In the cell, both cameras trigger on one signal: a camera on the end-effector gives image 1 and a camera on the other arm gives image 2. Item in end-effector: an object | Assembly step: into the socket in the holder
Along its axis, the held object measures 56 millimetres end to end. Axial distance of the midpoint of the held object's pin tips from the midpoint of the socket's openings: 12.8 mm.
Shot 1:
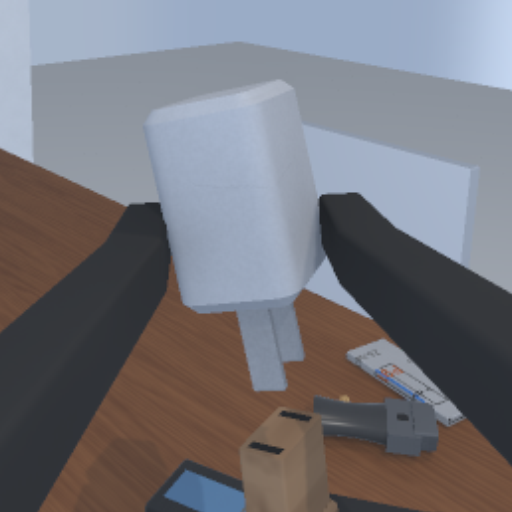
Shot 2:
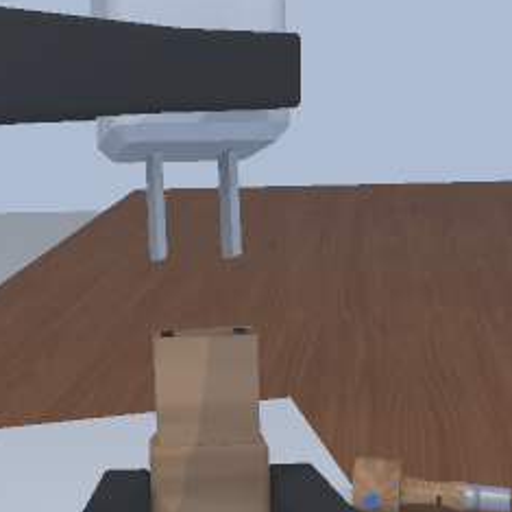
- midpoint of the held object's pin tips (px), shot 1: (280, 374)
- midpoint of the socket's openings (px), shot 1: (281, 431)
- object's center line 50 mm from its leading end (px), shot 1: (225, 124)
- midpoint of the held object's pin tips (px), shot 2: (195, 259)
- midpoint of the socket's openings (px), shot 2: (203, 332)
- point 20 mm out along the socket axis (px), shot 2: (200, 214)
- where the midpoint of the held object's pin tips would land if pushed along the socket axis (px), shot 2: (197, 334)
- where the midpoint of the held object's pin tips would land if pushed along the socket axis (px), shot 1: (287, 436)

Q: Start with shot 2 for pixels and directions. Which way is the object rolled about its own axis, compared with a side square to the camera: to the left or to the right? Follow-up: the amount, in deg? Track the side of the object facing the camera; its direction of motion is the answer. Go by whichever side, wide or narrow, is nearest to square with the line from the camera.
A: right, 14.6°

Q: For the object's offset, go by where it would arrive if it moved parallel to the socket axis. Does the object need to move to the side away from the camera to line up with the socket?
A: Yes

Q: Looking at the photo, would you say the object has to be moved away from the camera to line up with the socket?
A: Yes

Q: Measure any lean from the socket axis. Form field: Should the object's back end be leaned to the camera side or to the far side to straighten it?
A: The back end should be leaned 6.8° to the camera side.

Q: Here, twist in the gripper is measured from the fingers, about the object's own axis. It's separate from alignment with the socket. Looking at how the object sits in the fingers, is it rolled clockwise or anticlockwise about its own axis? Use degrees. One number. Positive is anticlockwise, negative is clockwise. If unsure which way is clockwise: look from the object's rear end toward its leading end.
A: -22.1

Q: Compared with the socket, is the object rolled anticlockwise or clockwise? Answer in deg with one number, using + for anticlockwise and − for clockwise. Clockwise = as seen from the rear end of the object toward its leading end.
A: +11.4
